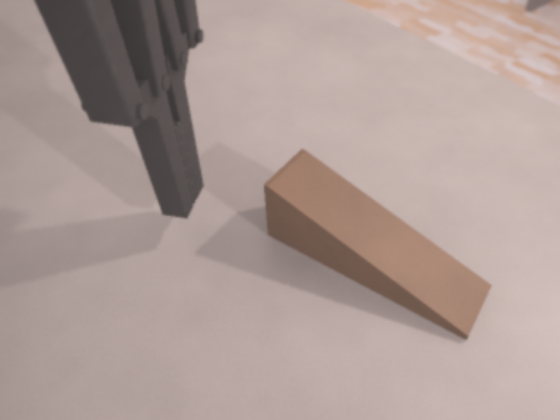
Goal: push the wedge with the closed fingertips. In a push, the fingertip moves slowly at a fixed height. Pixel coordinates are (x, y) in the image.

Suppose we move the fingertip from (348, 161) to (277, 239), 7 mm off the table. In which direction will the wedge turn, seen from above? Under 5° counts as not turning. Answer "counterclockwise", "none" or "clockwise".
counterclockwise
